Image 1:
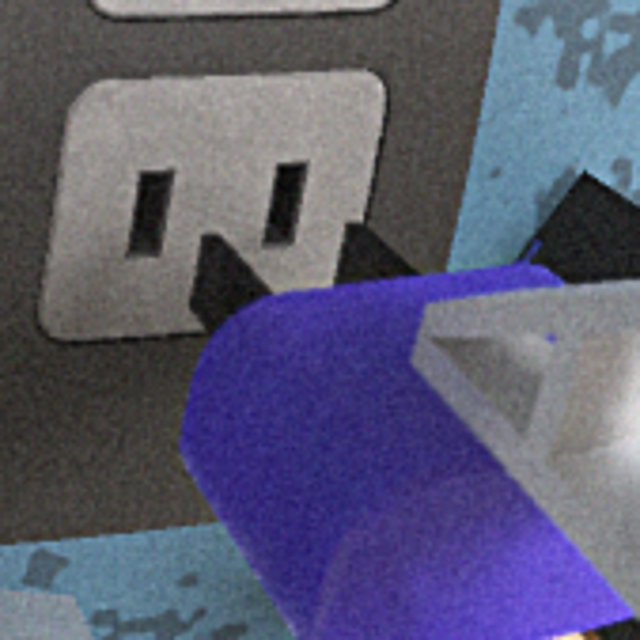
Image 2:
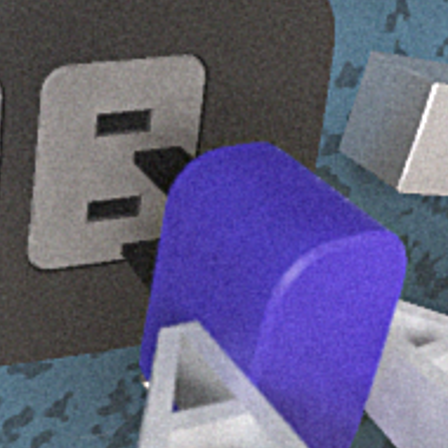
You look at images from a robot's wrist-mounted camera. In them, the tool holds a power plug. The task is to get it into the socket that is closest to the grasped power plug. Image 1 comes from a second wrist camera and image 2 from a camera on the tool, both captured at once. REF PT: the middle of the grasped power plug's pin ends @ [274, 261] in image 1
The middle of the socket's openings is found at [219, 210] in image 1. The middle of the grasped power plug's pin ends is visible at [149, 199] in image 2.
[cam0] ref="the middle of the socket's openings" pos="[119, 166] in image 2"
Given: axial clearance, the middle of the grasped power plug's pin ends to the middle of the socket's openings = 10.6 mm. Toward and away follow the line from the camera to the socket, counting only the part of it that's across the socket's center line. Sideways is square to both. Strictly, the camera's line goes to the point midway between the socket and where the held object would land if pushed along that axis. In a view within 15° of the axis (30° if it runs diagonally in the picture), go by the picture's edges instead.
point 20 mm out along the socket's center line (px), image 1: [323, 322]
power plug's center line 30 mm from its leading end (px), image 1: [465, 468]
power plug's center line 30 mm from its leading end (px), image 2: [268, 327]
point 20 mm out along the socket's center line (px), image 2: [183, 235]
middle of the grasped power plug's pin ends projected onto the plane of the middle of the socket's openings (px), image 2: [116, 165]
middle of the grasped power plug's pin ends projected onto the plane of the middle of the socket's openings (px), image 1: [222, 206]

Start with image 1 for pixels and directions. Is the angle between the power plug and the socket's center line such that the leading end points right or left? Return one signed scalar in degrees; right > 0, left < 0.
0

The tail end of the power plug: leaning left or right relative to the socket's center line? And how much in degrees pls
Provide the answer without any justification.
0 deg
